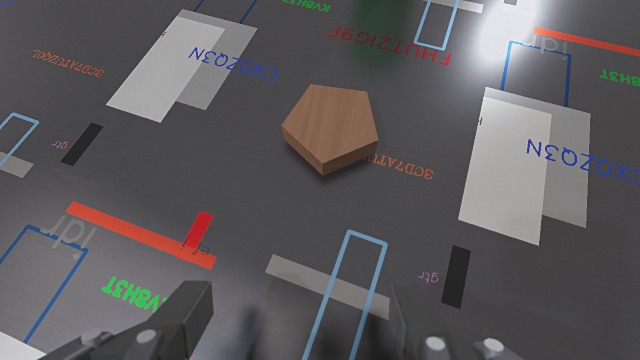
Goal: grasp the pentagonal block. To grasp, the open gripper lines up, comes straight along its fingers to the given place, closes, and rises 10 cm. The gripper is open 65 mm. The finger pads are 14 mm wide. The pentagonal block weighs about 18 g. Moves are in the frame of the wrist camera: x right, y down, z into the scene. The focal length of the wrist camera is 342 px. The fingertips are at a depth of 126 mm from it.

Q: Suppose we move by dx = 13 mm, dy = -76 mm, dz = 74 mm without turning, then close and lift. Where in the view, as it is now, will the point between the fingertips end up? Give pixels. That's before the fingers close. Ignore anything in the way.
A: (330, 124)

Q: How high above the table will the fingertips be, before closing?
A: 12 mm

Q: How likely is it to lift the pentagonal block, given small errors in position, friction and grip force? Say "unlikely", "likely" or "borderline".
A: likely
